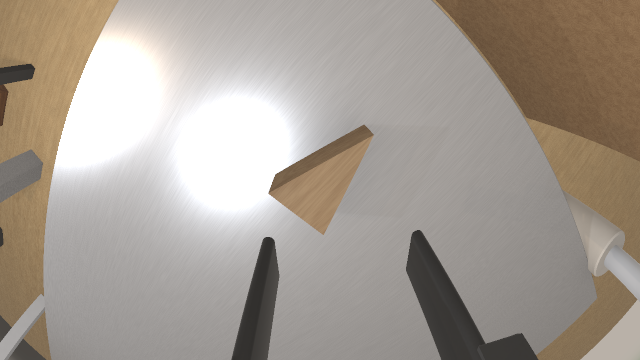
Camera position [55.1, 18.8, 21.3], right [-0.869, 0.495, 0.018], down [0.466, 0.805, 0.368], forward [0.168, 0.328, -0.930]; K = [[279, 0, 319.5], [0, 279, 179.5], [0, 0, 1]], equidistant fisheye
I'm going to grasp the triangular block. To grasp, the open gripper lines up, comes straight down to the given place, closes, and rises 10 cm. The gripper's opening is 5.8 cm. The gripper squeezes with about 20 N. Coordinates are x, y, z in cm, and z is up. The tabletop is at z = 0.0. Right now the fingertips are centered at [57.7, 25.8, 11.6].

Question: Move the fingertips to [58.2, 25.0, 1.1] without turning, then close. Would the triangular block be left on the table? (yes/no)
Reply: yes

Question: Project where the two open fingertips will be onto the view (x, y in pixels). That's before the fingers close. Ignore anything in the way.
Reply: [283, 168] and [358, 165]

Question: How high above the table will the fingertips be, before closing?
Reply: 1.1 cm

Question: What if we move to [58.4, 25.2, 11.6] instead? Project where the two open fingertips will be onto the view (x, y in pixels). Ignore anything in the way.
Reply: [257, 254] and [389, 249]

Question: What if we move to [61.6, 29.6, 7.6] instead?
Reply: [268, 282] and [356, 280]
